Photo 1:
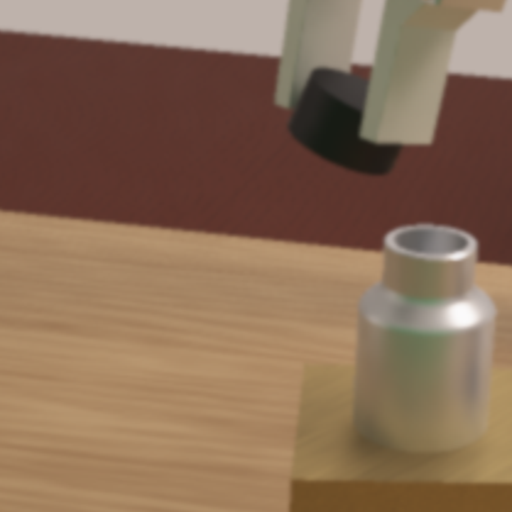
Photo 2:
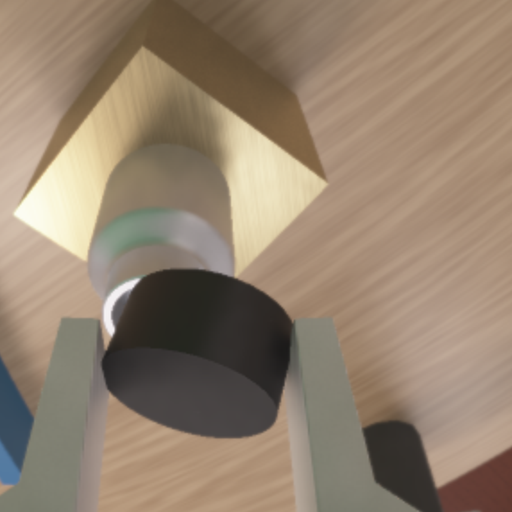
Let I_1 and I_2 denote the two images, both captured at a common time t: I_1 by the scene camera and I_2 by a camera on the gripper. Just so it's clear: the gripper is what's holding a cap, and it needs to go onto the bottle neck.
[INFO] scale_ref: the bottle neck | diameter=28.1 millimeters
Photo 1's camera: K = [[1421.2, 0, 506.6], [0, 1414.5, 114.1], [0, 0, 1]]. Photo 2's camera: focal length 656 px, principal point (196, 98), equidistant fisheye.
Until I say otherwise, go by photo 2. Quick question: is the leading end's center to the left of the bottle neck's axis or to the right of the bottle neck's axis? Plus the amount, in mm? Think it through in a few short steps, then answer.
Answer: Leading end at (210, 321), bottle neck at (155, 319)
Gap along the axis ≈ 30.1 mm
Pushed straight on, it lands at (209, 236)
Its miss has a component of 49.9 px to the right
Scale that way ≈ 4.11 px/mm
Offset = 49.9 / 4.11 = 12.1 mm
Final answer: right, 12.1 mm
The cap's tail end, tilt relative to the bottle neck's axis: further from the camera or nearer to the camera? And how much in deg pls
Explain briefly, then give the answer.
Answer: If it were straight, the cap would be seen about 41° from end-on
It's seen about 58° from end-on
Its tail end leans 58 - 41 = 17° further from the camera, so its leading end points nearer to the camera
Final answer: further, 17°
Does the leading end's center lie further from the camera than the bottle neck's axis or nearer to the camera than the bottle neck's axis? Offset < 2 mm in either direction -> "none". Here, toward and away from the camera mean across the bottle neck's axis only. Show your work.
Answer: Photo 2: leading end at (210, 321), bottle neck at (155, 319)
Photo 1: leading end at (339, 147), bottle neck at (430, 240)
Let g be the gap along the axis, d the offset away from photo 2's camera, and s the offset to the right in photo 2
s ≈ 12.2 mm
In photo 2 it looks -0.6 mm out along the axis: 0.65 g + 0.76 d - 0.04 s = -0.6
In photo 1 it looks 25.9 mm out along the axis: 0.94 g + 0.22 d + 0.27 s = 25.9
Solving: g = 30.1 mm, d = -25.9 mm
Final answer: nearer
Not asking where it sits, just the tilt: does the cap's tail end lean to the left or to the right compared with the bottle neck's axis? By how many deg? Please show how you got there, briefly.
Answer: Leading end at (210, 321)
10 mm back along its center line: (197, 363)
If it were straight, that would be at (211, 356)
The difference has a component of 13.0 px to the left
At about 5.42 px/mm, that's 13.0 / 5.42 = 2.4 mm
Its tail end leans asin(2.4 / 10) = 14° that way, so its leading end points to the right
Final answer: left, 14°
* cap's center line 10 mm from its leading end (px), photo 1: (353, 117)
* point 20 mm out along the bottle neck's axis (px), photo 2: (150, 374)
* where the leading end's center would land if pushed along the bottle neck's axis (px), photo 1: (335, 243)
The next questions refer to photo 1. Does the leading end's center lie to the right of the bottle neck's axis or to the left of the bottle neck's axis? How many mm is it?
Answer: left, 28.3 mm
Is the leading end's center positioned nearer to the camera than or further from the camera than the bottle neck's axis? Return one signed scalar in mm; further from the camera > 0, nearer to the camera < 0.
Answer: -5.7
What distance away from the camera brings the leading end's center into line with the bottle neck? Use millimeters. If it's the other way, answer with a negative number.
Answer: 5.7
